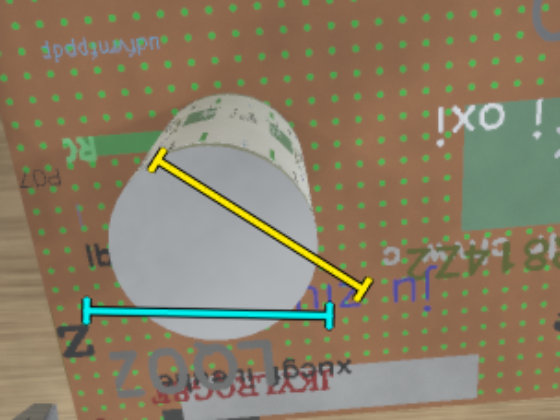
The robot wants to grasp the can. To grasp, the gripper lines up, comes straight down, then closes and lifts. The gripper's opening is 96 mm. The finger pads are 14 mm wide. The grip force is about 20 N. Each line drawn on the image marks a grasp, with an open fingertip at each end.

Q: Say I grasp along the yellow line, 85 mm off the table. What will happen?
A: A finger hits the can on the way in.
